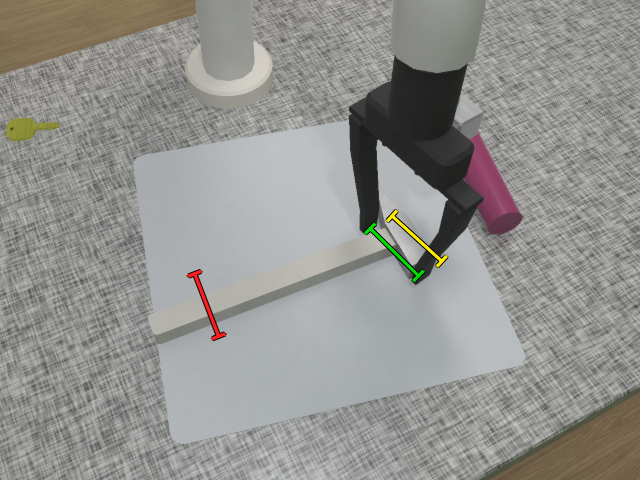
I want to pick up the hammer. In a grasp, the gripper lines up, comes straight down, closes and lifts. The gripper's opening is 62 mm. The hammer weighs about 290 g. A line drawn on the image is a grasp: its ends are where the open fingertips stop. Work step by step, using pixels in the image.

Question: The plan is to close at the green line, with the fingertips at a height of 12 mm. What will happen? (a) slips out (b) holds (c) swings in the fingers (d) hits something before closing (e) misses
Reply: Open fingertips: (370, 228) and (418, 275)
Way in: clear.
The fingers overlap it by 10 mm from their tips.
Width at the pads: 51 mm
Once gripped, the pads press on it about 15° from head-on.
Weight: about 290 g
Center of mass: (384, 244), 12 mm horizontally from the middle of where it's gripped
The pads can hold that.
Answer: b
